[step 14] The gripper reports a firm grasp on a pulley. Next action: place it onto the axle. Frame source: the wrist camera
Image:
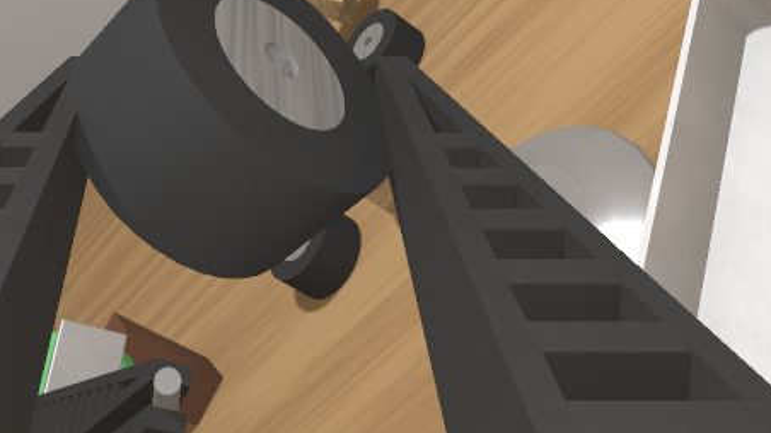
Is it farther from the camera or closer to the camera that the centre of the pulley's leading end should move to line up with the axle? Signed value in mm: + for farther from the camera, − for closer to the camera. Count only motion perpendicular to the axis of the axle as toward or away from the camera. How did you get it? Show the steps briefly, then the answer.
Leading end at (185,150), axle at (167,380)
Gap along the axis ≈ 76.7 mm
Pushed straight on, it lands at (167,372)
Its miss has a component of 8.8 px farther from the camera
Scale that way ≈ 5.0 px/mm
Offset = 8.8 / 5.0 = 1.8 mm
=> -1.8
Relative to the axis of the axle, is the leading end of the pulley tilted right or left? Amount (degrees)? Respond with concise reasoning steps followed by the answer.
Leading end at (185,150)
20 mm back along its center line: (277,63)
If it were straight, that would be at (193,54)
The difference has a component of 86.4 px right
At about 7.91 px/mm, that's 86.4 / 7.91 = 10.9 mm
Its tail end leans asin(10.9 / 20) = 33° that way, so its leading end points left
=> Left, 33°
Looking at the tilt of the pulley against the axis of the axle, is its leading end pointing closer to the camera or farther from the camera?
Closer
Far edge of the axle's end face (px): (168,367)
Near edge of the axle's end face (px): (166,395)
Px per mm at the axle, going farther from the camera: 5.0
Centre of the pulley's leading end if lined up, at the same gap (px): (185,160)
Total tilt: 34°
